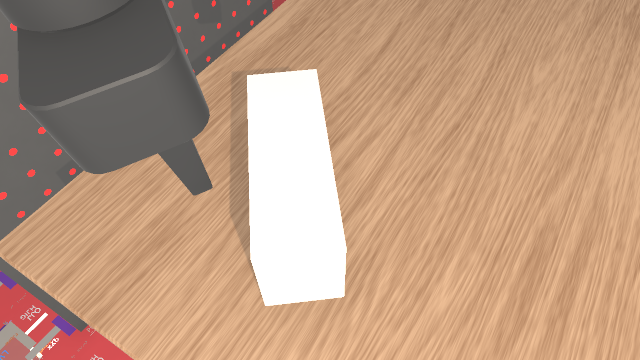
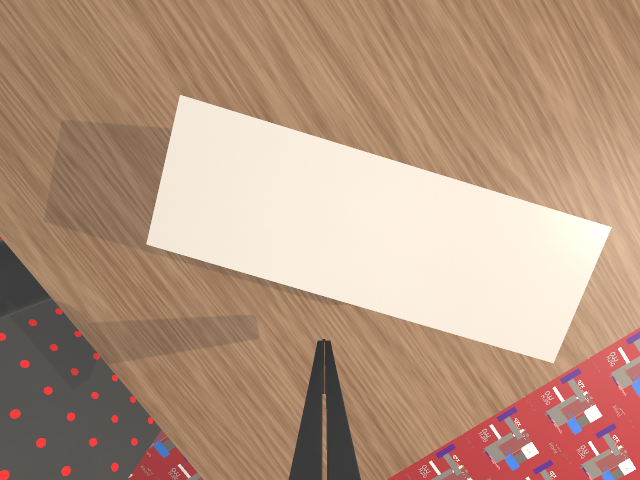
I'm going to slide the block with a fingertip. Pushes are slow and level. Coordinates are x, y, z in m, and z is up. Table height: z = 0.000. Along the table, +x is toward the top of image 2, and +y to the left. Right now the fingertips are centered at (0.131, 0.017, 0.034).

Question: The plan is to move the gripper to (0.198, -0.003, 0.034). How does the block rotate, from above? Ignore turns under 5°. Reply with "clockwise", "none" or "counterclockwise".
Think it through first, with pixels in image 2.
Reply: The push goes from (324, 351) to (367, 218).
In image 2, it goes mostly up.
The center of mass is at (364, 226).
The push's line passes through the center of mass.
Pushing up, through the center of mass, slides it with almost no turn.
Answer: none

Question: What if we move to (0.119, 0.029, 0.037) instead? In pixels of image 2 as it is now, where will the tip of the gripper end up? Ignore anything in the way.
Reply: (300, 378)
